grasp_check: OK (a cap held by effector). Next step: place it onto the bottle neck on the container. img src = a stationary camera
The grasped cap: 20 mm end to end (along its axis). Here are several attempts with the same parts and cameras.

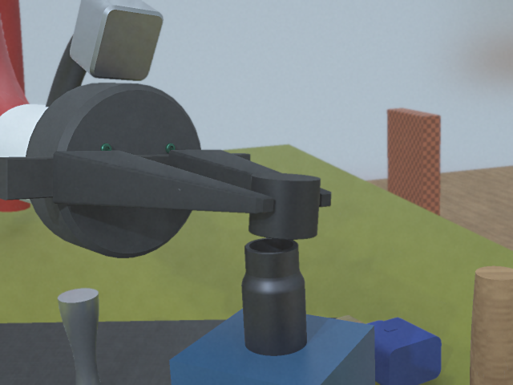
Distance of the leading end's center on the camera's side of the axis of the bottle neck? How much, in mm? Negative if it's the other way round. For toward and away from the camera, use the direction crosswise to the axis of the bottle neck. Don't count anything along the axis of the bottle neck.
-1
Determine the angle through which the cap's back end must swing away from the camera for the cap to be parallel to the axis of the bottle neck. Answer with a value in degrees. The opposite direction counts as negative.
-5
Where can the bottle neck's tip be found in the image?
(271, 244)

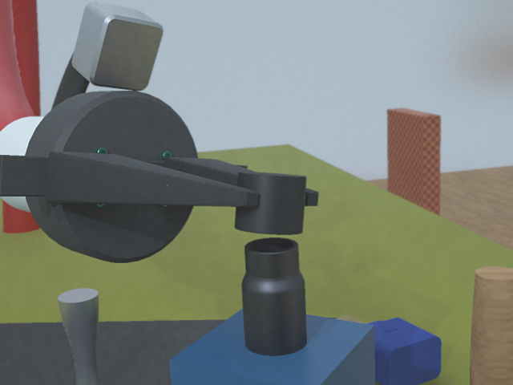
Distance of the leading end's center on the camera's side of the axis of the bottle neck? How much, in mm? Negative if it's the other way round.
-2
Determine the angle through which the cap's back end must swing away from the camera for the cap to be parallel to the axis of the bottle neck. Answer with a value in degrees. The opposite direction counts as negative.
-9
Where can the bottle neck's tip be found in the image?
(271, 244)

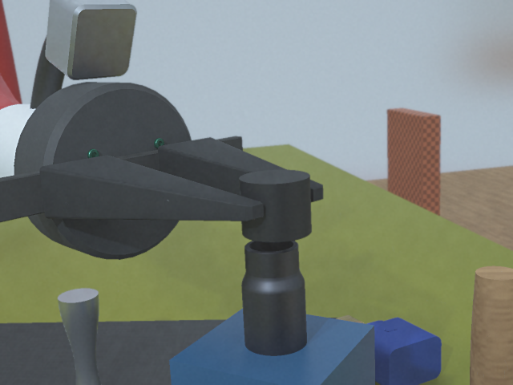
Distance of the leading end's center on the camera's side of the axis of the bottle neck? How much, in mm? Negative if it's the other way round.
2
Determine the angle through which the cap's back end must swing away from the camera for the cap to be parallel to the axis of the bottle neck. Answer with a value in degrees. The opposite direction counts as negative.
0
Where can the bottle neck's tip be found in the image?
(271, 244)
